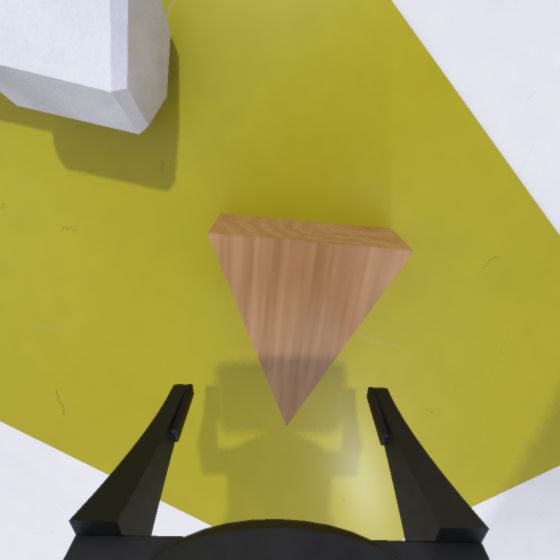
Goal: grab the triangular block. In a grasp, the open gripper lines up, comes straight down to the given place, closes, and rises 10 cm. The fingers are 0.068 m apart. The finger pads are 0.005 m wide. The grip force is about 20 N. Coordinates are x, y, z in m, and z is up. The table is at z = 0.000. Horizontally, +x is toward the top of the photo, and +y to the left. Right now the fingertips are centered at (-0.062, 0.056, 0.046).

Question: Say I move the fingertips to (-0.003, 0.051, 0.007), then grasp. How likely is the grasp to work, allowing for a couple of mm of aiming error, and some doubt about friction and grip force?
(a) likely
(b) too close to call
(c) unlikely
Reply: c

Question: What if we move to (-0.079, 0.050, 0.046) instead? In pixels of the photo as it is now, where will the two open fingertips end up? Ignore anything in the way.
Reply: (211, 419) and (375, 422)

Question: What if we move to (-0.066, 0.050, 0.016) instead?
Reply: (222, 347) and (364, 350)

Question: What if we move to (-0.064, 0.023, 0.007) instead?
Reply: (279, 334) and (415, 337)

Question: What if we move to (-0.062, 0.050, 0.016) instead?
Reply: (222, 342) and (366, 344)

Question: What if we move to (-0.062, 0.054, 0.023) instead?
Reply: (210, 351) and (359, 353)

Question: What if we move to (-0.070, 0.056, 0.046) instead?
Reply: (196, 403) and (364, 406)

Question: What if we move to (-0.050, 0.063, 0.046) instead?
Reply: (170, 364) and (351, 367)
